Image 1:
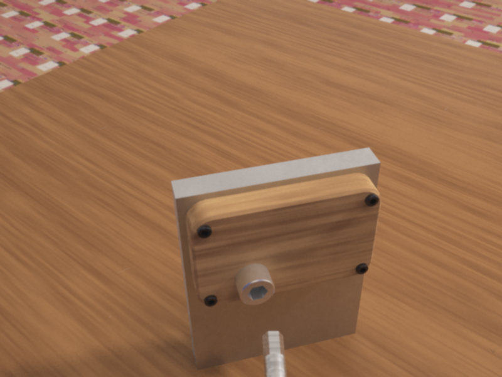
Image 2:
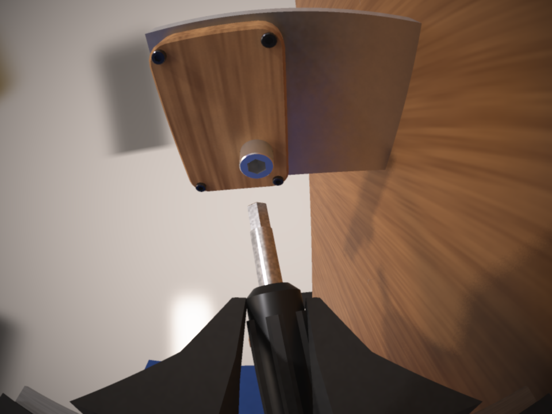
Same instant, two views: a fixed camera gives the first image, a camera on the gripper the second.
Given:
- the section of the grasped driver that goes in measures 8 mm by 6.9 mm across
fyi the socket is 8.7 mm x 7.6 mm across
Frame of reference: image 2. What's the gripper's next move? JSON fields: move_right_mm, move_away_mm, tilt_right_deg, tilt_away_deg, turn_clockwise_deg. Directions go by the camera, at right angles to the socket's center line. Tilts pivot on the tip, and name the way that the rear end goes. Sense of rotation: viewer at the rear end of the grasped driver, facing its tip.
{"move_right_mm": 0.0, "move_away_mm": -0.1, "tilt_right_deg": -8, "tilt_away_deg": -12, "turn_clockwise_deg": -3}
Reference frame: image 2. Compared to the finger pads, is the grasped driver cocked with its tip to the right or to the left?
Left
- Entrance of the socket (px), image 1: (257, 293)
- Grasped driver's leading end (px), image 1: (272, 334)
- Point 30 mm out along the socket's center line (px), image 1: (279, 352)
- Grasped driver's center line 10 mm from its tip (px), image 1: (274, 358)
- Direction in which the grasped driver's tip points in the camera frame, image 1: [-0.04, -0.71, 0.70]
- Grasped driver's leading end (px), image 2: (256, 206)
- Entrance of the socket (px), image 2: (256, 166)
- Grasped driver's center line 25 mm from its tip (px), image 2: (268, 272)
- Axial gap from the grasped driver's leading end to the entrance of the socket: 21.8 mm
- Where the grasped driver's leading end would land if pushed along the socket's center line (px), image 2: (256, 166)
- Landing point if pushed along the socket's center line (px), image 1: (257, 293)
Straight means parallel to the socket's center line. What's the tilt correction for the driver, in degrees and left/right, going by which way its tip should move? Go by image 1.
13° left
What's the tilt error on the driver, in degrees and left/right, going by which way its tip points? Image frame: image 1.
13° right
